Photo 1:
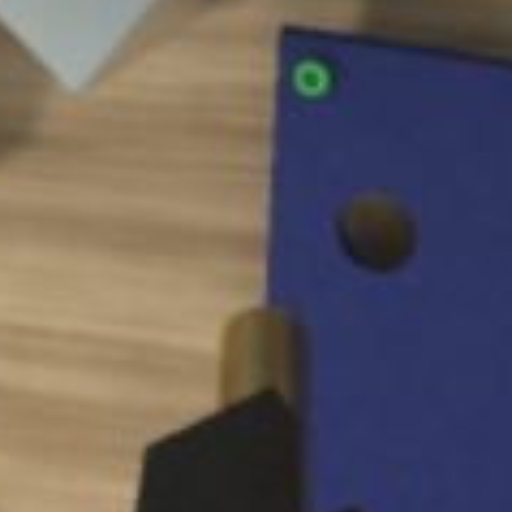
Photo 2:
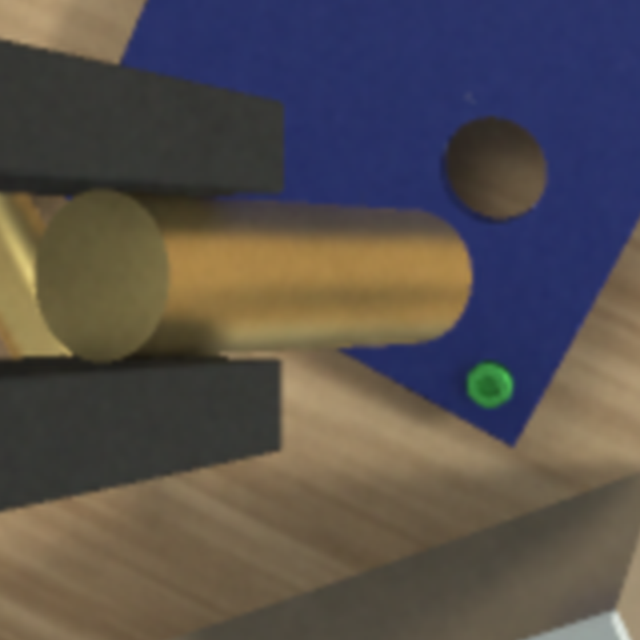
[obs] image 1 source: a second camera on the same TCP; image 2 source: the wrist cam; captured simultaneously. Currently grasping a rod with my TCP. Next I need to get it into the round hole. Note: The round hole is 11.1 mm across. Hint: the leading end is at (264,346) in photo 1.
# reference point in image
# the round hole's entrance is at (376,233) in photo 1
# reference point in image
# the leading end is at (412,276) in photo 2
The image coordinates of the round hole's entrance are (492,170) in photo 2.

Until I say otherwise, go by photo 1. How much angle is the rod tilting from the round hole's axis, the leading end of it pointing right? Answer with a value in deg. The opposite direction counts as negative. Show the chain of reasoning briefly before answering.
Leading end at (264,346)
10 mm back along its center line: (263,392)
If it were straight, that would be at (233,381)
The difference has a component of 27.8 px right
At about 8.4 px/mm, that's 27.8 / 8.4 = 3.3 mm
Its rear end leans asin(3.3 / 10) = 19° that way, so its leading end points left
So: -19

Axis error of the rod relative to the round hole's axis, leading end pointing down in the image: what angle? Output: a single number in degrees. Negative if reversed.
-7

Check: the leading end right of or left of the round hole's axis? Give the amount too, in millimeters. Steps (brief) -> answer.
Leading end at (264,346), round hole at (376,233)
Gap along the axis ≈ 39.6 mm
Pushed straight in, it lands at (368,231)
Its miss has a component of 8.5 px left
Scale that way ≈ 7.15 px/mm
Offset = 8.5 / 7.15 = 1.2 mm
So: left, 1.2 mm

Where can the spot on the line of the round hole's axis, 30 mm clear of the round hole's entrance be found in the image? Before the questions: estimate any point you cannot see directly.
(301,317)

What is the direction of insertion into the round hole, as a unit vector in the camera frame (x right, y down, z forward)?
[0.28, -0.38, 0.88]

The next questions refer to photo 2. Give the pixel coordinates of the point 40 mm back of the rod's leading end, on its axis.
(109,275)

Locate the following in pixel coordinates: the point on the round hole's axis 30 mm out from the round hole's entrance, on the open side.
(426,241)

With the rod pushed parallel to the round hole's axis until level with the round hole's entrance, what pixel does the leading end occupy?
(503,176)
